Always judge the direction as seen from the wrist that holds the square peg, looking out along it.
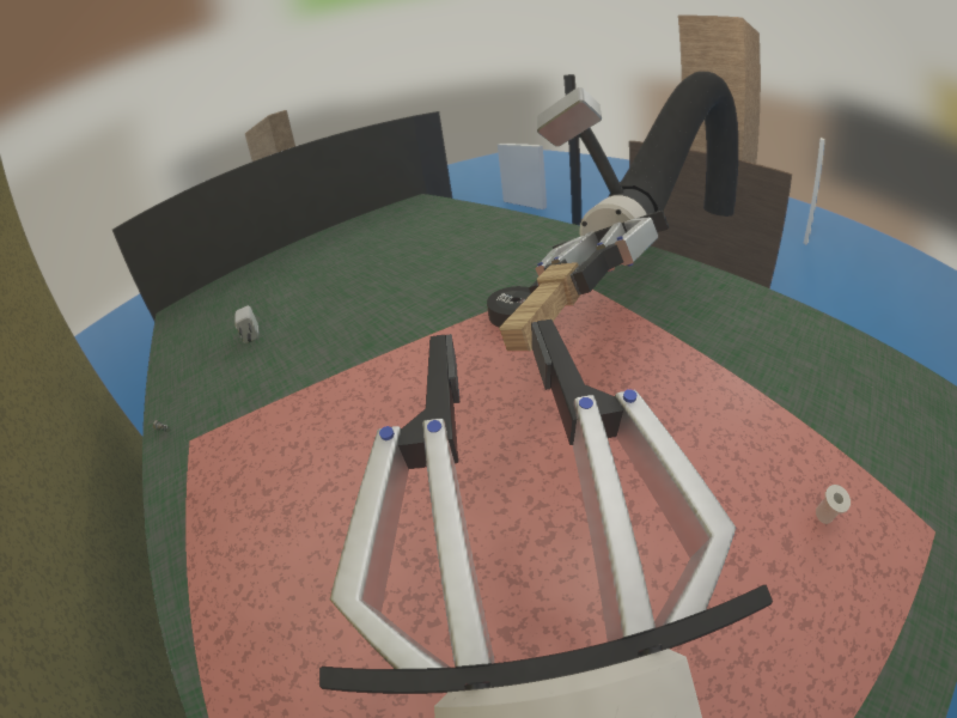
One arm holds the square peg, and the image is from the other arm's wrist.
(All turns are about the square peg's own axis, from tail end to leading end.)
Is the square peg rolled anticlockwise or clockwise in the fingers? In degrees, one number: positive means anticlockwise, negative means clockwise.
11

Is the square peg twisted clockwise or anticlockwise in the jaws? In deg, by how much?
Anticlockwise, 11°
